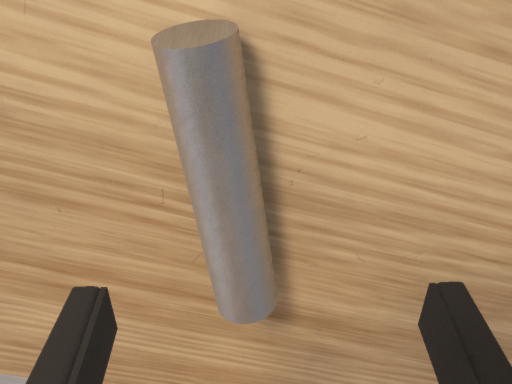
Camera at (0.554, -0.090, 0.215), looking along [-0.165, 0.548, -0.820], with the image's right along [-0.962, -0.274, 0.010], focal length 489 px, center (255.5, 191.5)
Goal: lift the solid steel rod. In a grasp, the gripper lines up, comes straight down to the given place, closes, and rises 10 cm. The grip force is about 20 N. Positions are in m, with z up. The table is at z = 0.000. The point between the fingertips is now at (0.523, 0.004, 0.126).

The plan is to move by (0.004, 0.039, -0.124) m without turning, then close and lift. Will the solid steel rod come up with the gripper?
Yes

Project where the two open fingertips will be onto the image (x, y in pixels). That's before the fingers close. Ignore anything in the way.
(151, 172) and (311, 170)

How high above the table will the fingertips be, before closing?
0.003 m

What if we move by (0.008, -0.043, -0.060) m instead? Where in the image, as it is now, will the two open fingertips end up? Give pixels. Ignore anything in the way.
(148, 66) and (408, 64)

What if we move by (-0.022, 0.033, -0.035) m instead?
(186, 304) and (408, 301)

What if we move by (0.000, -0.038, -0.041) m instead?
(160, 112) and (441, 109)
